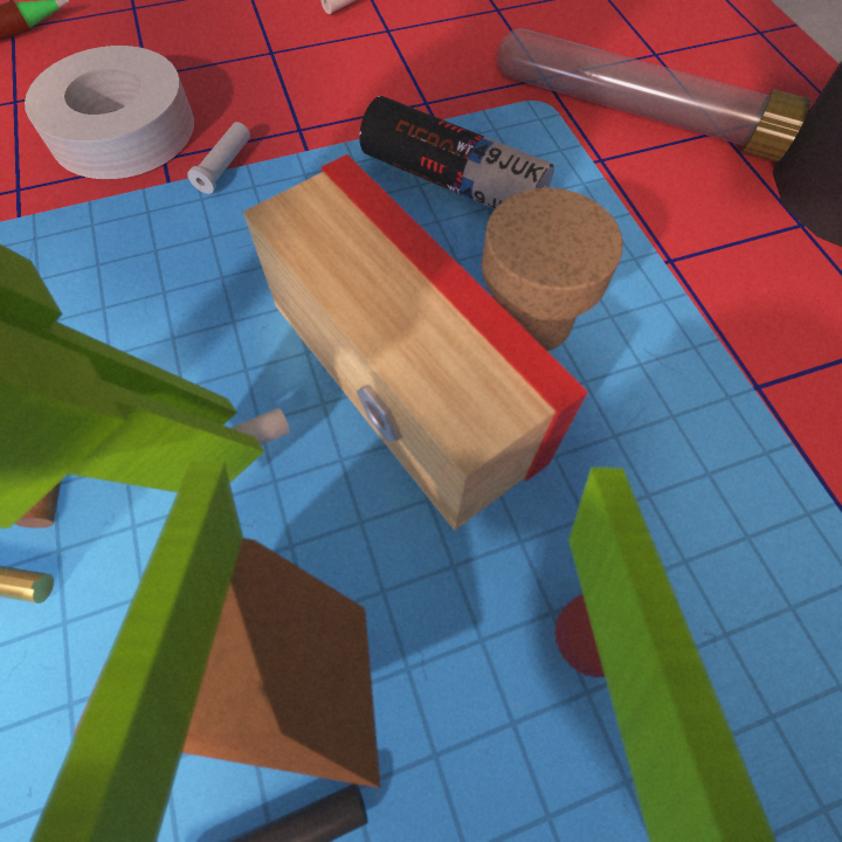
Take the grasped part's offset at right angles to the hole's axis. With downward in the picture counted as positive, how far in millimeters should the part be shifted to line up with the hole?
+12 mm
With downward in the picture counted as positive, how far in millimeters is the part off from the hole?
-12 mm
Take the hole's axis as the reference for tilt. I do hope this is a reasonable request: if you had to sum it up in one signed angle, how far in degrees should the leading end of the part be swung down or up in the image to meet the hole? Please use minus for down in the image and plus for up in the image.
+9°
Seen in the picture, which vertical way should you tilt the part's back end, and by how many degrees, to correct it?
Down, 9°
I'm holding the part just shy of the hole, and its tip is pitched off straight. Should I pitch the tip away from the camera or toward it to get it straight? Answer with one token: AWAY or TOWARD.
TOWARD
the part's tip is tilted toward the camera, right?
no
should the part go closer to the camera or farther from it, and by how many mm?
closer to the camera, 16 mm
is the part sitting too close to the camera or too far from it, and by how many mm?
too far from the camera, 16 mm
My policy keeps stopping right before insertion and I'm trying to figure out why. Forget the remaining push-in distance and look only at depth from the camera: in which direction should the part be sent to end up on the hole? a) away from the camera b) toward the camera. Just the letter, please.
b
